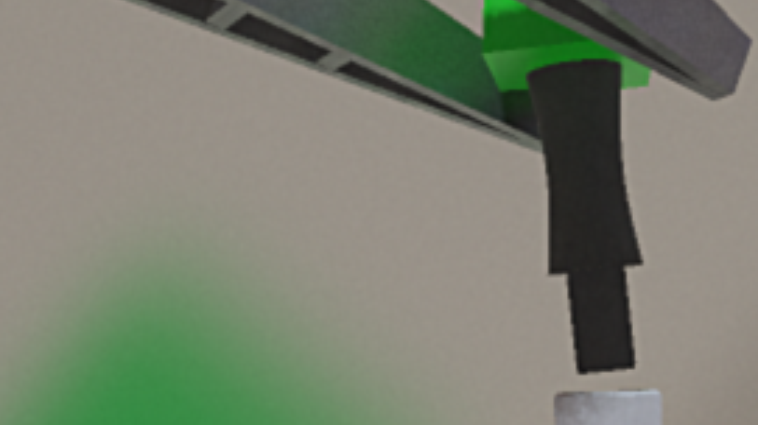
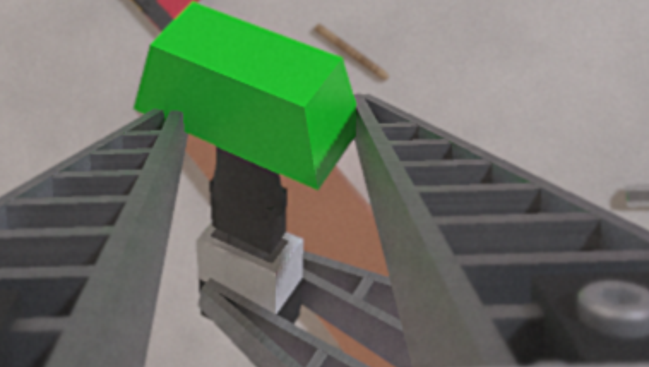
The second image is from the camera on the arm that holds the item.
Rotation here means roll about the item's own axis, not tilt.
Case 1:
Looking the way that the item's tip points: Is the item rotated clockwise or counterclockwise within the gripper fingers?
Clockwise

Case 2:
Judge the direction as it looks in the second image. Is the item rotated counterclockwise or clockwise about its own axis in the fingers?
Clockwise
